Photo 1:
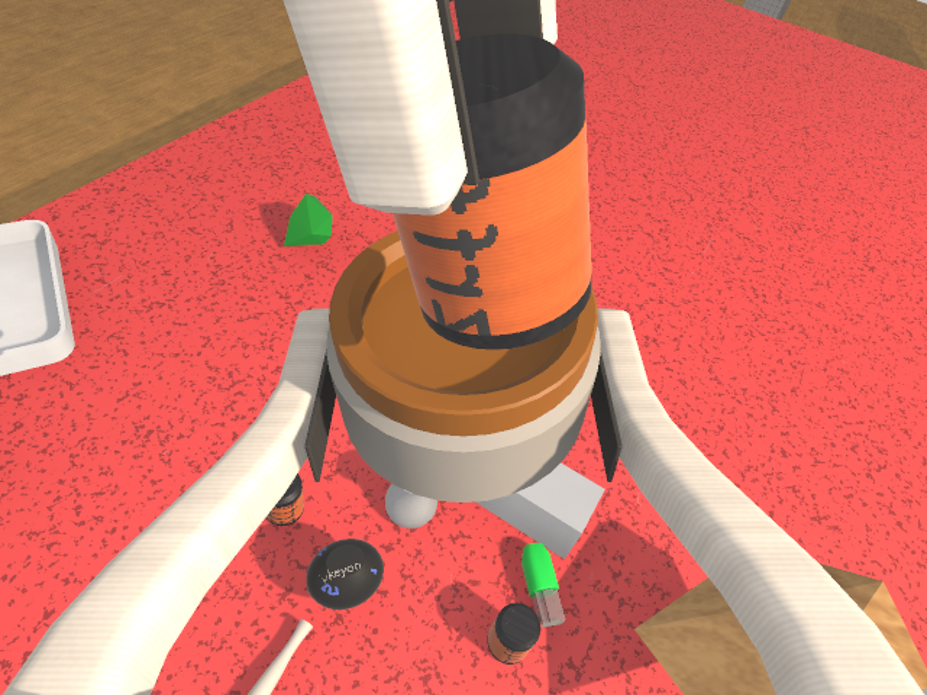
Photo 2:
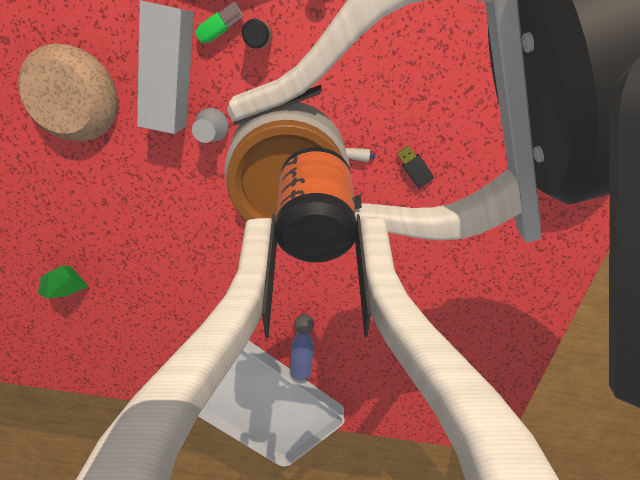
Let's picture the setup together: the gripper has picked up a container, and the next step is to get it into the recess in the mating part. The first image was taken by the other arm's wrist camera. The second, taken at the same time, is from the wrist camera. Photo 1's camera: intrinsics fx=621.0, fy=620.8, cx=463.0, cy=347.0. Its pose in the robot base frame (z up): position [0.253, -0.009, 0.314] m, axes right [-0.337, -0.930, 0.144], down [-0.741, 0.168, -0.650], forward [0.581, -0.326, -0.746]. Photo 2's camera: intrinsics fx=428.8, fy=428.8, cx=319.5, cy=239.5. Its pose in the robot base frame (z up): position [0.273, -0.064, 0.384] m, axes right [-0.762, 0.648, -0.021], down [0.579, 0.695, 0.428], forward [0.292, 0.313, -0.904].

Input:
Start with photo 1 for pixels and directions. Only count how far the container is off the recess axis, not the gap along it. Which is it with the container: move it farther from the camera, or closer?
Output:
Move it farther from the camera, 10.9 mm.

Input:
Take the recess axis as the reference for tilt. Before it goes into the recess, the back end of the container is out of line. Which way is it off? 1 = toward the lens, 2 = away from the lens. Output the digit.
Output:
2

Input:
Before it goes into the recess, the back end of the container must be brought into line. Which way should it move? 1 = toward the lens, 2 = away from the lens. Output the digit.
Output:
1

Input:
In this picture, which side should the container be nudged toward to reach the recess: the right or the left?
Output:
It should be nudged toward the left.

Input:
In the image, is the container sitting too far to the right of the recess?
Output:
Yes

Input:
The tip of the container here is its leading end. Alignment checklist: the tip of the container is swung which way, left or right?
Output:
right
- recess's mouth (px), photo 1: (463, 300)
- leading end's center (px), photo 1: (506, 301)
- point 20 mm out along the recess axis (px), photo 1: (463, 187)
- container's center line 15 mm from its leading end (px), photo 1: (488, 193)
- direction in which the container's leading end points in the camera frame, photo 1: [0.17, 0.71, 0.69]
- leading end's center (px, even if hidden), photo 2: (315, 173)
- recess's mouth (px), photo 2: (287, 184)
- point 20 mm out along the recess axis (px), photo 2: (287, 214)
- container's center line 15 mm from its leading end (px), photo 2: (315, 206)
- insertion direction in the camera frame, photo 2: [-0.06, -0.54, 0.84]
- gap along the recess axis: 11.5 mm
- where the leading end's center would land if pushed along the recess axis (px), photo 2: (314, 158)
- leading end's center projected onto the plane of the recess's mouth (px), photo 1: (501, 360)
